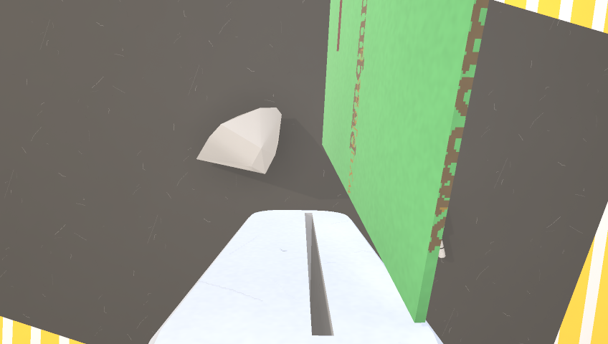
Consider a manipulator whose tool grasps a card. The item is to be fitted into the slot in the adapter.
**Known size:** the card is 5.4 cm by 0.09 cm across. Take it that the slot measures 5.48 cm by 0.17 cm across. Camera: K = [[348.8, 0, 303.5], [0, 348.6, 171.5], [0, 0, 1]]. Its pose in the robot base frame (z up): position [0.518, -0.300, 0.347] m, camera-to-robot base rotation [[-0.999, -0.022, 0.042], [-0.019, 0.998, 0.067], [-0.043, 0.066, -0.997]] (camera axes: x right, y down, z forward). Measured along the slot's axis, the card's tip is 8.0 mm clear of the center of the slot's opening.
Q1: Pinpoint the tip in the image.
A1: (349,192)

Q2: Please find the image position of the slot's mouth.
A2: (312,243)

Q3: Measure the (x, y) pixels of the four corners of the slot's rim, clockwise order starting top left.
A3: (304,213), (312,213), (333,331), (311,331)

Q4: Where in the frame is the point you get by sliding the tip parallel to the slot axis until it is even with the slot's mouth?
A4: (347,244)

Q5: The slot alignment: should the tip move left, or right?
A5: Left

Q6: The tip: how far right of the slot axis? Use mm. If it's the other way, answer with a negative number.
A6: 6

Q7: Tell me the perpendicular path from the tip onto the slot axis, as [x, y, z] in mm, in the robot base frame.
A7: [5.6, 0.0, 0.1]

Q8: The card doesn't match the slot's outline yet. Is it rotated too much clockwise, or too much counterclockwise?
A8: It's rotated too much counterclockwise.

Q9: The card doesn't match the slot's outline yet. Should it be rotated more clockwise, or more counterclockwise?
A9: It should be rotated more clockwise.

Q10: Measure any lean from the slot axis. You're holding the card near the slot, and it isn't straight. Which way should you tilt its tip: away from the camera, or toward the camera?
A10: toward

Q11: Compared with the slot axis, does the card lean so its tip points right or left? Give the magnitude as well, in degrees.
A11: Left, 2°

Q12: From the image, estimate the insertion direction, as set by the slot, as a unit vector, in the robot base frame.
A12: [0.00, 1.00, 0.01]

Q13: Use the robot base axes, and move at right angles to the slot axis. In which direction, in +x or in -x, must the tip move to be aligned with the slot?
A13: +x

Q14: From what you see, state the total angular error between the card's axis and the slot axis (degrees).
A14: 17°
